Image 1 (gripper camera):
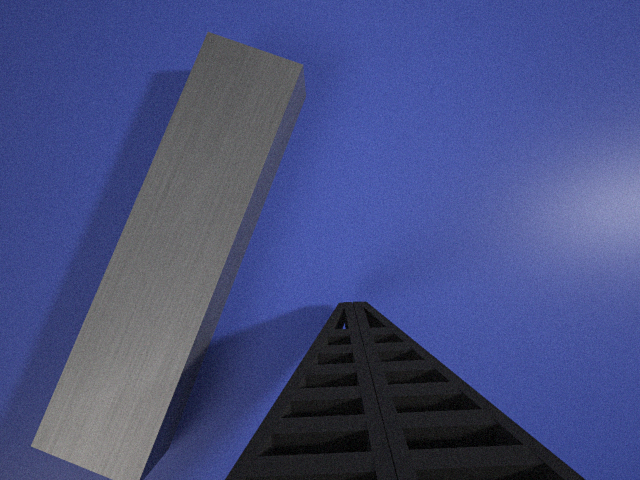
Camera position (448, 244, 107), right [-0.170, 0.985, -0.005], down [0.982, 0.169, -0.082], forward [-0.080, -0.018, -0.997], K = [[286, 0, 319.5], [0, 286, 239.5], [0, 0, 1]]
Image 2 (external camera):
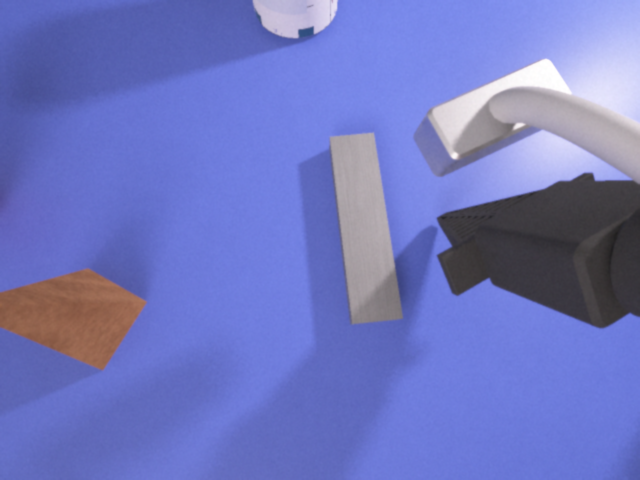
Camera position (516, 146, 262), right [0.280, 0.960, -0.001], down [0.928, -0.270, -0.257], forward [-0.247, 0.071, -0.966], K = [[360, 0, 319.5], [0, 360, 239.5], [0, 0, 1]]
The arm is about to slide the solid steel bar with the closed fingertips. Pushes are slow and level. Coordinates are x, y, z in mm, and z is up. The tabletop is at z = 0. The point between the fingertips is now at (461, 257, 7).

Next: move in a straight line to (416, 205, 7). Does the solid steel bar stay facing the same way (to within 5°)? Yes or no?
No

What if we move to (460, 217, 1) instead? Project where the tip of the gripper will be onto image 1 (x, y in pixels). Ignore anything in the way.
(243, 283)
